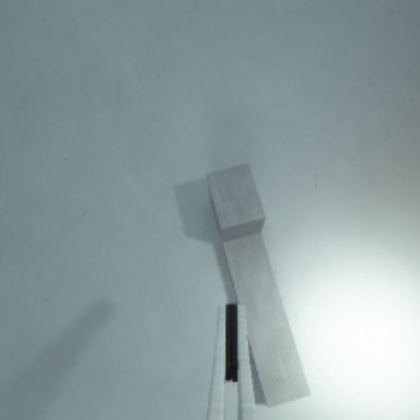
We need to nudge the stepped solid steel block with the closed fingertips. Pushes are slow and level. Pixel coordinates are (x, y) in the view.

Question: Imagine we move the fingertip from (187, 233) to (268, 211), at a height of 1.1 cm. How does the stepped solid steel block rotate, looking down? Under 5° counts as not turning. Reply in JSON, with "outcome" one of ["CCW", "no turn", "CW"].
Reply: {"outcome": "CW"}

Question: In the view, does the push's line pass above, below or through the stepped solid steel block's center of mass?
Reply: Above it

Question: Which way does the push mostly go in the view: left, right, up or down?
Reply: right
